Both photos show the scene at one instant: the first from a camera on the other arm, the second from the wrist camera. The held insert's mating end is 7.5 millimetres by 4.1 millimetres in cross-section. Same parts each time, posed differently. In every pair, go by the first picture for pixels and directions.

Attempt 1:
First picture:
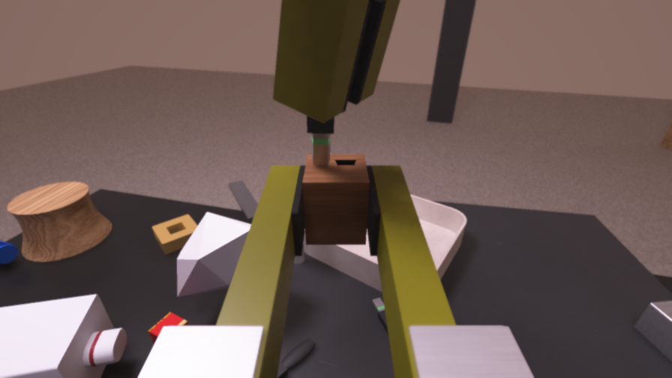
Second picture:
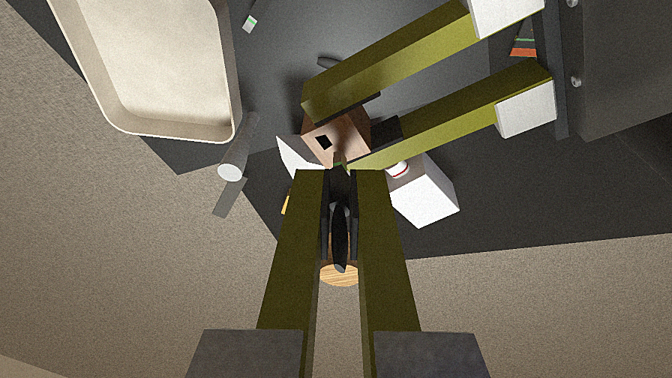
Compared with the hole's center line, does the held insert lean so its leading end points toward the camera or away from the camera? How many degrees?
3° away
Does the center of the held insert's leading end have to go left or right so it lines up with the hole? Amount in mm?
10 mm right
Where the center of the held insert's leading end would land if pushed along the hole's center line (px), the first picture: [320, 165]
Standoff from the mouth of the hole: 1 mm

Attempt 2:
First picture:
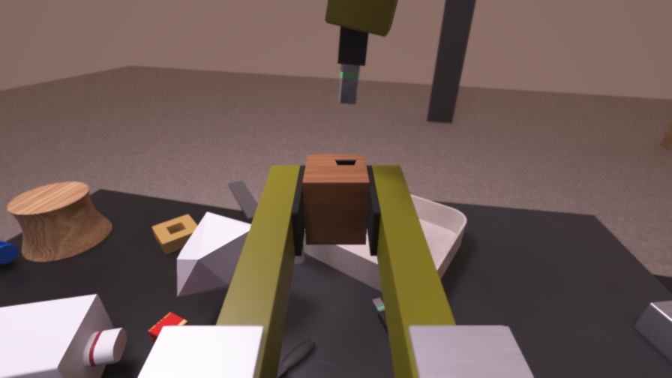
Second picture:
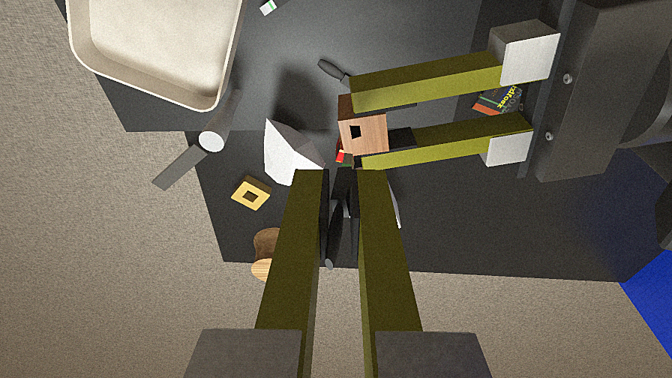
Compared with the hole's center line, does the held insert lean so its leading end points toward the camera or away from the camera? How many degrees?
7° toward
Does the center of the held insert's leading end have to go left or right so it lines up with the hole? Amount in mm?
0 mm
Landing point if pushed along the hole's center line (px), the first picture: [346, 158]
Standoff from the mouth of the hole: 24 mm

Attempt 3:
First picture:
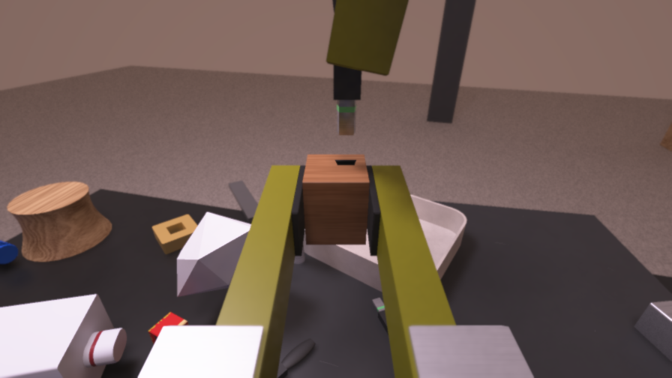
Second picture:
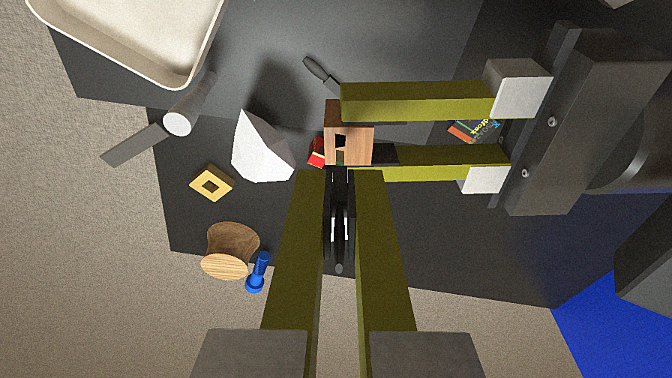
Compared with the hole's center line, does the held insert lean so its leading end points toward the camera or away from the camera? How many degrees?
0°
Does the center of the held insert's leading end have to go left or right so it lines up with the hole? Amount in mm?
0 mm
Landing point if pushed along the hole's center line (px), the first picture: [345, 162]
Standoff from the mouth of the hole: 13 mm

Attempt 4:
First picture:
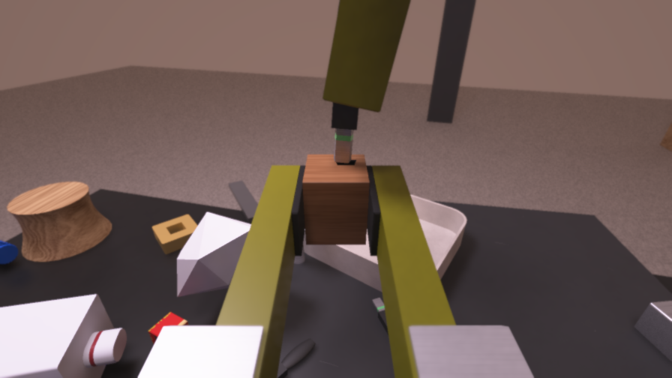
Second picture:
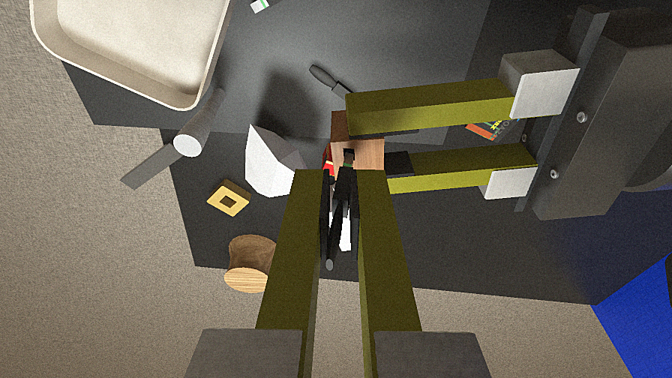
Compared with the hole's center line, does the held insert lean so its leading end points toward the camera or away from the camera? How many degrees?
7° toward
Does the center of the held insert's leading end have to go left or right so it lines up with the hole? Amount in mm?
2 mm right
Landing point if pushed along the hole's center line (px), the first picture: [341, 162]
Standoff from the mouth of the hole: 1 mm

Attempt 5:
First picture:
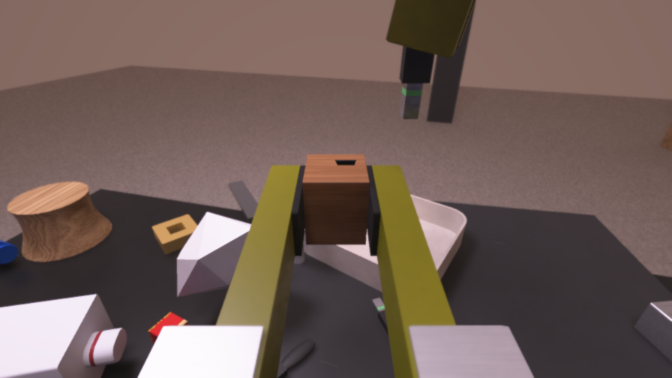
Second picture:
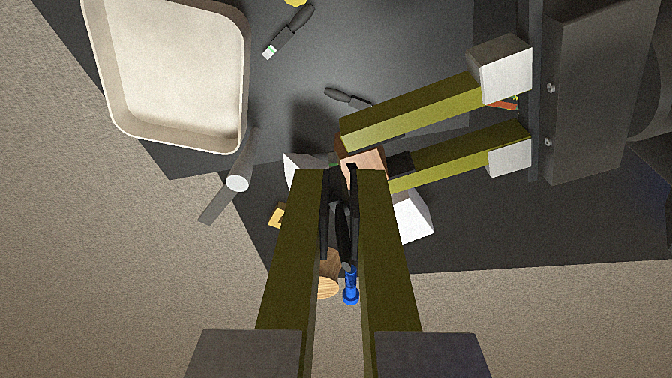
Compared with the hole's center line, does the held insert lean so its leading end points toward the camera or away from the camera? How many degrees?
5° away
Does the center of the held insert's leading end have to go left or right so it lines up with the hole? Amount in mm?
25 mm left
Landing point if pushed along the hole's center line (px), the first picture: [404, 161]
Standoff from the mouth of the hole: 19 mm
